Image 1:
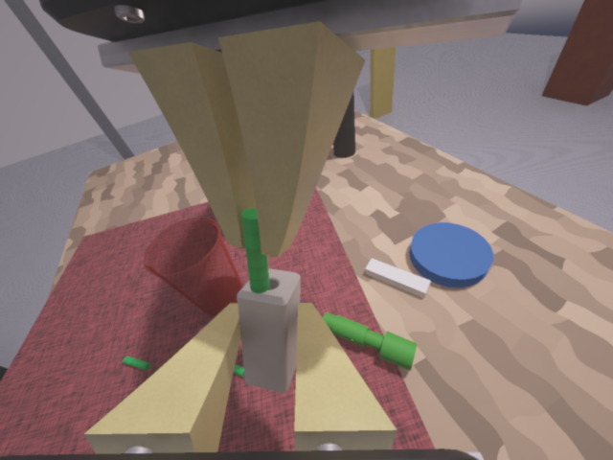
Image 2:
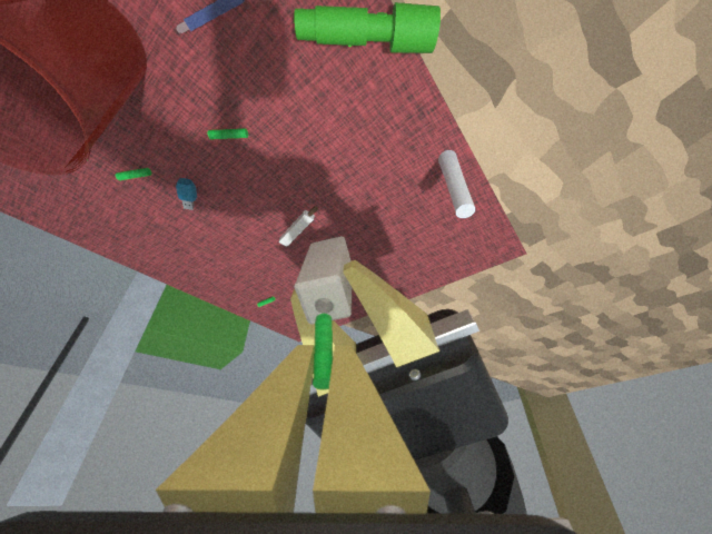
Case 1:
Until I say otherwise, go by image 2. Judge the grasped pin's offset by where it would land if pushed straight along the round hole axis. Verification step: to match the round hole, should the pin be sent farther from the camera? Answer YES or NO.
NO
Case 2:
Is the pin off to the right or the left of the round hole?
It's off to the right.
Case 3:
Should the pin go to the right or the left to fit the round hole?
It should go to the left.
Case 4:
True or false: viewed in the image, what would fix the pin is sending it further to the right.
False
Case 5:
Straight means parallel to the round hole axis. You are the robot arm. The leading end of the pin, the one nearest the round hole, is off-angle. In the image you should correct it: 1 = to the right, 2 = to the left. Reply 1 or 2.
1
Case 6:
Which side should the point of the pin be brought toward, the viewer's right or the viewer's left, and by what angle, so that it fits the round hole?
The viewer's right, 7°
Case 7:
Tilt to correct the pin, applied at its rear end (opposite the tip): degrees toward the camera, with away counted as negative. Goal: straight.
8°
